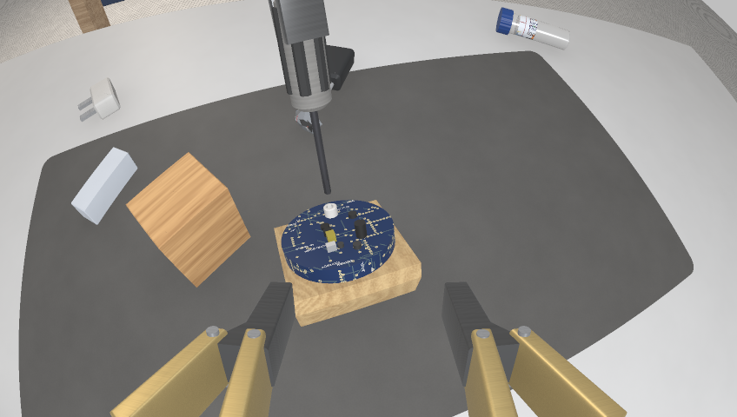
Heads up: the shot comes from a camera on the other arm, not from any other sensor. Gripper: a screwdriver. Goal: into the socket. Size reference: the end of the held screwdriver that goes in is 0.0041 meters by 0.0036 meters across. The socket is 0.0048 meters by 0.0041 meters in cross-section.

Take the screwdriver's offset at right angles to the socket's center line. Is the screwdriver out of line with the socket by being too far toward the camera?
Yes
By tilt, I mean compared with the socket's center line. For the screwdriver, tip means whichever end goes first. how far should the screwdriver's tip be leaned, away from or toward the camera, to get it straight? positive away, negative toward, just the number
-7°
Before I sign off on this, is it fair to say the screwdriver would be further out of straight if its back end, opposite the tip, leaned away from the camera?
No
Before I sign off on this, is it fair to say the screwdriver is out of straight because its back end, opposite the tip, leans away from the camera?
No
